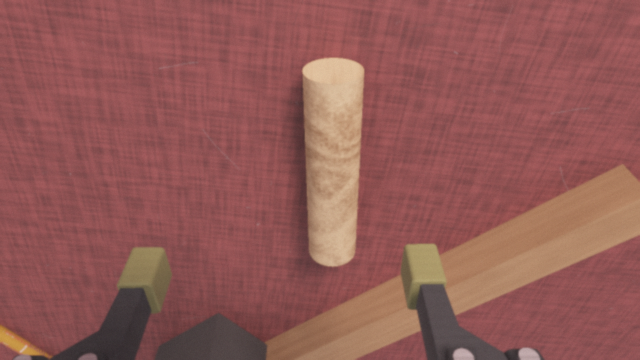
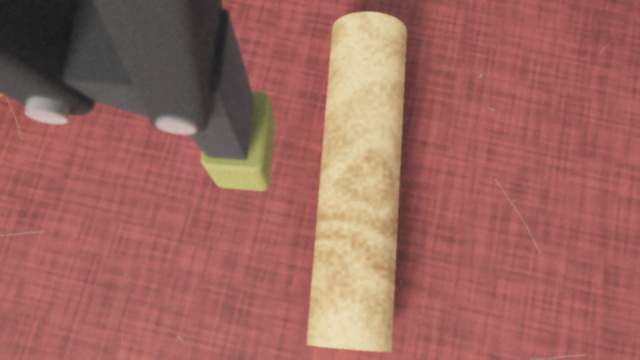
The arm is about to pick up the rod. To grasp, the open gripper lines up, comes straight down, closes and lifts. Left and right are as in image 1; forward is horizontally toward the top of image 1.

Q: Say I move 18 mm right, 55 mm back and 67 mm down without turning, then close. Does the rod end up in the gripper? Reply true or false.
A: true

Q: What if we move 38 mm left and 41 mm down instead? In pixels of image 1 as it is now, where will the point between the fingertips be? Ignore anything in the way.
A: [188, 179]

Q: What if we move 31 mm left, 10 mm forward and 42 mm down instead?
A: [205, 156]
